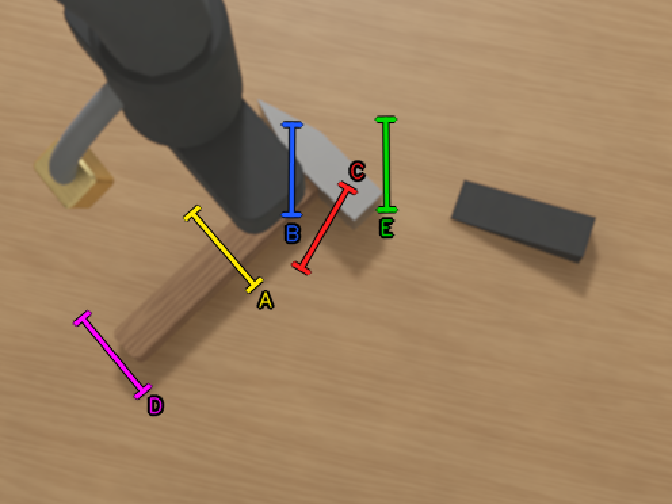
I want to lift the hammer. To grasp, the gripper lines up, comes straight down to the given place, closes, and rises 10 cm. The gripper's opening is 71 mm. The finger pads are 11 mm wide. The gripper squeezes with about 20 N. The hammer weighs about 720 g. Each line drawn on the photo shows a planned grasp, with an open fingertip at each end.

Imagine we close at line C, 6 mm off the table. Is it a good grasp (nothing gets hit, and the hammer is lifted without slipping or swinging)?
No
